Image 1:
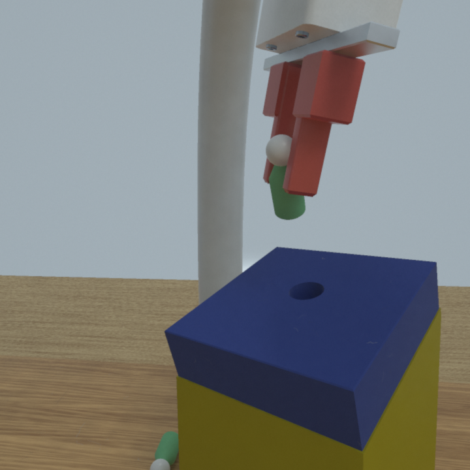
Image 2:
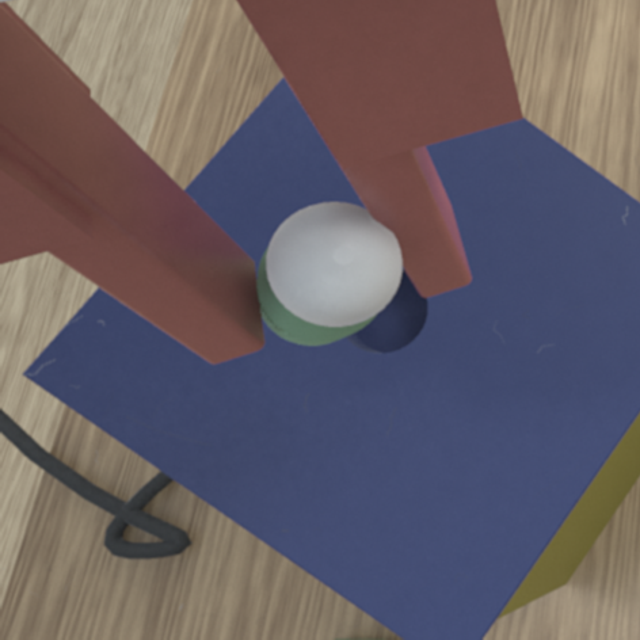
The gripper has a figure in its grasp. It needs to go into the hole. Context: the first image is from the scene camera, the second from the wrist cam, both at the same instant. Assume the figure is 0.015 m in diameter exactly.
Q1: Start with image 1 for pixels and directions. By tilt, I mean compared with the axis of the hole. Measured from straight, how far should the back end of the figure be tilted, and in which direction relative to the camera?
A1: 21°, away from the camera
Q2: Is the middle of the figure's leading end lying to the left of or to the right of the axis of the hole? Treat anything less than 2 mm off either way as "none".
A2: none
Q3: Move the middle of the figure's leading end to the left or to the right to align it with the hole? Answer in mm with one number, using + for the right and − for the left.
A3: 1.1
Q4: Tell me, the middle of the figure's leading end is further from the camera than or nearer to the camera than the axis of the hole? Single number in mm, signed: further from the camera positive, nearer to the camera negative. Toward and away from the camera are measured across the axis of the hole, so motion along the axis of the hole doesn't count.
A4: -0.2
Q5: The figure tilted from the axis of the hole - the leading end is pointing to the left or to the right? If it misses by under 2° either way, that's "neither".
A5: neither
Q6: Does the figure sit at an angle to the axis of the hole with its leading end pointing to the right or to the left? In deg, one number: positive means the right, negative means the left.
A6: -1
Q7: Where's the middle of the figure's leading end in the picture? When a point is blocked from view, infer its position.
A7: (290, 210)
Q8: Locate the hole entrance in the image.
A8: (306, 290)
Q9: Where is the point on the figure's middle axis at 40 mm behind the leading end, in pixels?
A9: (279, 136)
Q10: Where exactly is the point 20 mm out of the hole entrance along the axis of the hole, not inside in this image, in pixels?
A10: (300, 255)
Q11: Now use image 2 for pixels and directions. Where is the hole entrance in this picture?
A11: (382, 308)
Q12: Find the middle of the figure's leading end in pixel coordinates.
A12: (314, 294)
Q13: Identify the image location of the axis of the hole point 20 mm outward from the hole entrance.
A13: (357, 300)
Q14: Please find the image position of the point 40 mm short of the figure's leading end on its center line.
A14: (343, 255)
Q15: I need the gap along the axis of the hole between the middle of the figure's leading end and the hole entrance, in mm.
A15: 44.6 mm
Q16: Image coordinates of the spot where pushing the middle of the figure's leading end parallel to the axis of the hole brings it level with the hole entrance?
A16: (383, 314)
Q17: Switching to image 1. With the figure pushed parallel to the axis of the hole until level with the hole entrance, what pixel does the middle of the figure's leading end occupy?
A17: (304, 291)
